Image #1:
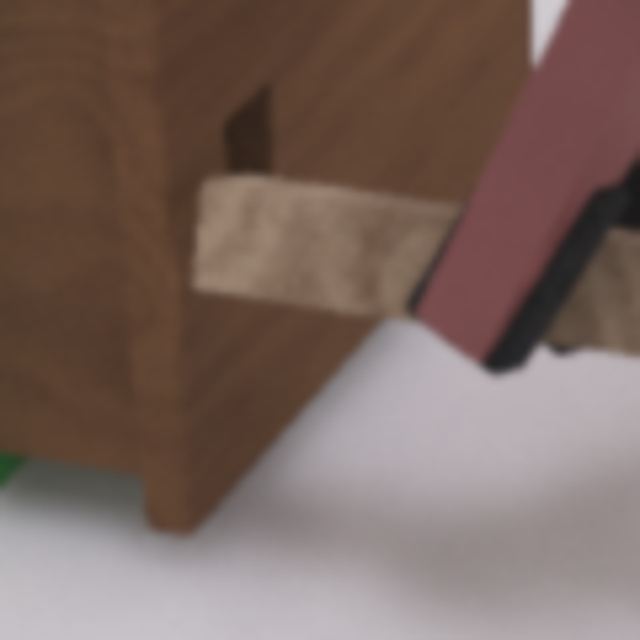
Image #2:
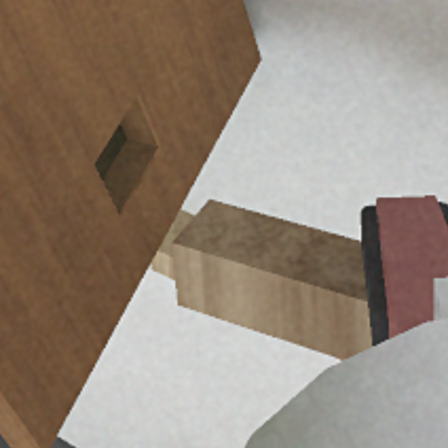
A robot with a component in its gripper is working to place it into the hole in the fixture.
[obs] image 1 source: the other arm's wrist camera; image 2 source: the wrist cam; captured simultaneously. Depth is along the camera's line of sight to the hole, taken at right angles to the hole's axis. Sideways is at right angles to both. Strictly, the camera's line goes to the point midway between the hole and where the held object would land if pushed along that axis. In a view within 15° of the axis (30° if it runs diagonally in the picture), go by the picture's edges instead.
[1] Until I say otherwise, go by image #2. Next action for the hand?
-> Twist the component 20.6 degrees counterclockwise, as seen from its tail end. Move the component 7.2 mm up in the image and 12.1 mm closer to the camera. Then guide it straight in.
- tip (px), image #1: [219, 230]
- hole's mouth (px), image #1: [251, 154]
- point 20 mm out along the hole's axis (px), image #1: [495, 190]
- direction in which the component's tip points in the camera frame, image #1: [-0.92, -0.20, 0.33]
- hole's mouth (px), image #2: [129, 155]
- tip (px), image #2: [193, 251]
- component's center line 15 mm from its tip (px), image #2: [322, 290]
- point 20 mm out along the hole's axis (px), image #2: [310, 203]
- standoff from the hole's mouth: 3.8 mm
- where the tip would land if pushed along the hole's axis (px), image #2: [163, 241]
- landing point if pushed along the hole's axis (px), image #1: [172, 223]
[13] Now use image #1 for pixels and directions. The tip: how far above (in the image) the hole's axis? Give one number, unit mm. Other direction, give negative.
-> -5.9
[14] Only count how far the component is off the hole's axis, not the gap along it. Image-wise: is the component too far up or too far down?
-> Too far down
